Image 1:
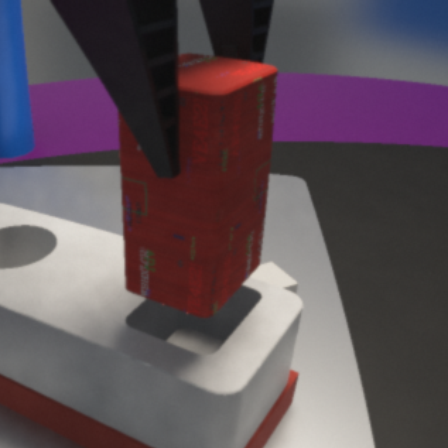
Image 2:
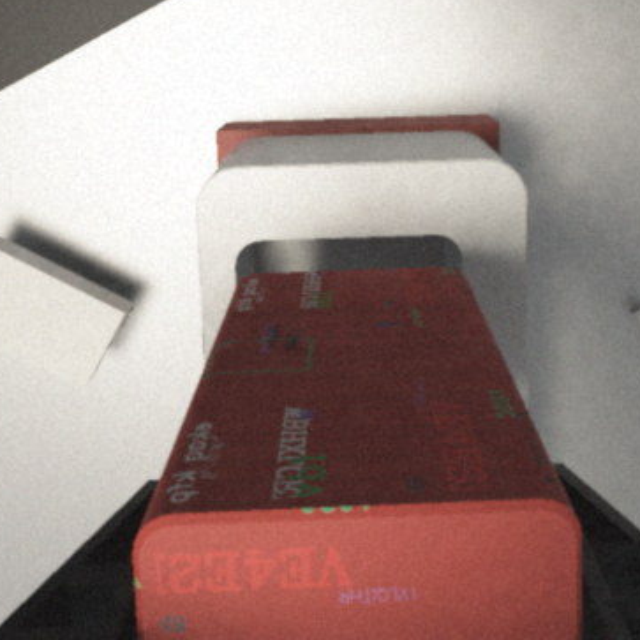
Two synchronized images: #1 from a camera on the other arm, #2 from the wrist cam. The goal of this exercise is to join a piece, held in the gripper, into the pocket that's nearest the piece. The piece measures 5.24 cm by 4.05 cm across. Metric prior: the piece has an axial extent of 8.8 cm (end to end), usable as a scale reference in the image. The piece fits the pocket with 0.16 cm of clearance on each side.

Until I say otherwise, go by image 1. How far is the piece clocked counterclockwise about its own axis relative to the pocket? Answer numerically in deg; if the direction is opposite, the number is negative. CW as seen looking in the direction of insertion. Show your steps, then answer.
Across its tip, its midline runs from (155, 262) to (236, 289)
Matched to the pocket, that would run from (155, 262) to (236, 289)
So it's rolled about 0°
Answer: 0
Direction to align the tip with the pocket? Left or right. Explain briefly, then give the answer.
Tip at (195, 275), pocket at (196, 306)
Gap along the axis ≈ 16.2 mm
Pushed straight in, it lands at (193, 306)
Its miss has a component of 2.6 px left
Scale that way ≈ 2.28 px/mm
Offset = 2.6 / 2.28 = 1.1 mm
Answer: right
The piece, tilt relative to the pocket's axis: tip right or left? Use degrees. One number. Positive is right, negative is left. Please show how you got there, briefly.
Tip at (195, 275)
50 mm back along its center line: (199, 166)
If it were straight, that would be at (199, 166)
The difference has a component of 0.2 px left
At about 2.66 px/mm, that's 0.2 / 2.66 = 0.1 mm
Its rear end leans asin(0.1 / 50) = 0° that way
Answer: 0
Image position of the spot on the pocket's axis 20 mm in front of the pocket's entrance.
(198, 268)
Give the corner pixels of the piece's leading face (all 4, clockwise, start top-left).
(123, 290), (184, 239), (260, 263), (207, 320)
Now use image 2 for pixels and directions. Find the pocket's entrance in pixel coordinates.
(350, 323)
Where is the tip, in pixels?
(353, 355)
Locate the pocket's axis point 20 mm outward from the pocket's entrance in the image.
(351, 358)
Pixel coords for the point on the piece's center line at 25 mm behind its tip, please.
(355, 409)
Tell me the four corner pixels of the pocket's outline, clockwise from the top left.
(233, 241), (462, 233), (464, 403), (241, 412)
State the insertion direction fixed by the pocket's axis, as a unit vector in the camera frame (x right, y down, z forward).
[-0.03, -0.12, 0.99]
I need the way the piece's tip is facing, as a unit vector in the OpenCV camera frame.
[-0.03, -0.12, 0.99]
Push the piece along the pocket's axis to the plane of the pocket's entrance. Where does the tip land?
(353, 327)
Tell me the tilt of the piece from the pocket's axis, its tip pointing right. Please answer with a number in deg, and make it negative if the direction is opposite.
0
